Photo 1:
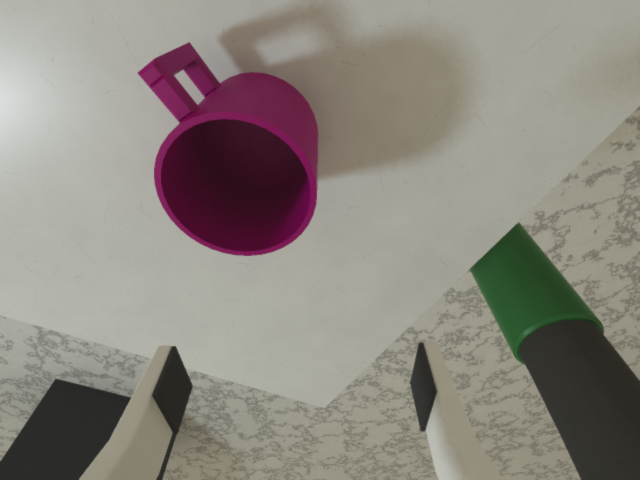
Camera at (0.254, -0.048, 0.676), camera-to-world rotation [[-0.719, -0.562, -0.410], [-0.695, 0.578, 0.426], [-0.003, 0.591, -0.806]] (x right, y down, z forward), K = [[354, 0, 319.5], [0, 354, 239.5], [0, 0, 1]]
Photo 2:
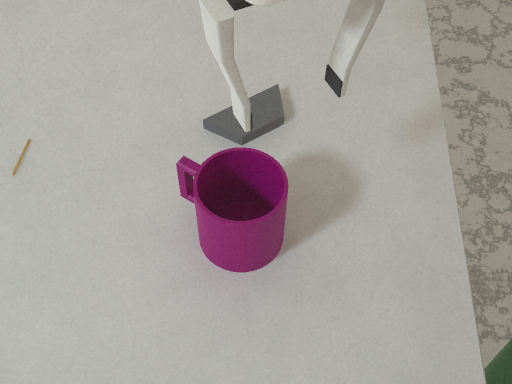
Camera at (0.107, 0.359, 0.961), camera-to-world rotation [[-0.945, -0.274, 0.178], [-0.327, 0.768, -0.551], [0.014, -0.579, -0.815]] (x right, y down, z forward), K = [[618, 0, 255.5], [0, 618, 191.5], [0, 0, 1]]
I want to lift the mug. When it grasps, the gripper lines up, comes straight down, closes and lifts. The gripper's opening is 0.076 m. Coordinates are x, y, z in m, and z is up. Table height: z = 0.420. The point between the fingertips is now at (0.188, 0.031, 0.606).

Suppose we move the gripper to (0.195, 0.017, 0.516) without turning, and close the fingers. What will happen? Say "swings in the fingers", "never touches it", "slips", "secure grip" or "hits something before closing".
never touches it

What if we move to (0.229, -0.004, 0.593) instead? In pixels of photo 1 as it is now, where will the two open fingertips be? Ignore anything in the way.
(134, 207) and (413, 201)

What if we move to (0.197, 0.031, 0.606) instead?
(159, 354) and (395, 350)

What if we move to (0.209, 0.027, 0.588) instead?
(154, 290) and (374, 286)

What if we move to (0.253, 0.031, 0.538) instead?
(98, 157) and (282, 152)
